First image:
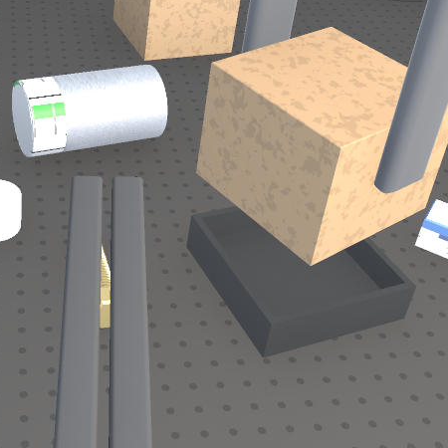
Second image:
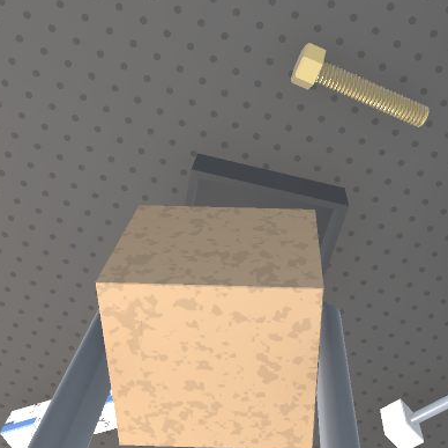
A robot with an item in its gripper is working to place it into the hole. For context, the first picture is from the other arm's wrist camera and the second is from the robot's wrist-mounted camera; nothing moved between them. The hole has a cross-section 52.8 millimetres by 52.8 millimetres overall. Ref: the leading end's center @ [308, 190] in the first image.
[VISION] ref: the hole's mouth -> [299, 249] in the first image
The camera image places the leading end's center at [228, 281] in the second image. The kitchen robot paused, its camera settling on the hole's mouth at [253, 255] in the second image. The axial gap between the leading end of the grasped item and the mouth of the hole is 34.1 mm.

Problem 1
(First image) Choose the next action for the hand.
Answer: Roll the item 13° clockwise, as seen from its tail end. Move the item 0.19 cm to the right and 1.27 cm further from the camera. Then push it straight in.

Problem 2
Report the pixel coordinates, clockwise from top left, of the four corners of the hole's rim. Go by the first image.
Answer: [200, 217], [320, 193], [405, 282], [274, 316]

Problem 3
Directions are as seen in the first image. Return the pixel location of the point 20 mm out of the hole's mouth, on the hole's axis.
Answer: [311, 204]

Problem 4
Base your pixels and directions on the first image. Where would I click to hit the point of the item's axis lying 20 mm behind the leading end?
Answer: [321, 139]

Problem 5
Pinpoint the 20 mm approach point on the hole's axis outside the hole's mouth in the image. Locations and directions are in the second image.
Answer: [250, 285]

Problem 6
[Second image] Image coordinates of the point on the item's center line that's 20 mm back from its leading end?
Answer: [221, 320]

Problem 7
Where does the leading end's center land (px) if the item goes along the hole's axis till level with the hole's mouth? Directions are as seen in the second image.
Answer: [237, 228]

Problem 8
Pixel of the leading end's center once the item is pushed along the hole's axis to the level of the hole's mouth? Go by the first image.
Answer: [288, 269]

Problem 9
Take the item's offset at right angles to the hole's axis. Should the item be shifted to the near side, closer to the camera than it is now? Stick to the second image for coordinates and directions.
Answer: No

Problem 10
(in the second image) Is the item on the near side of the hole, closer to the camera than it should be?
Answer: Yes
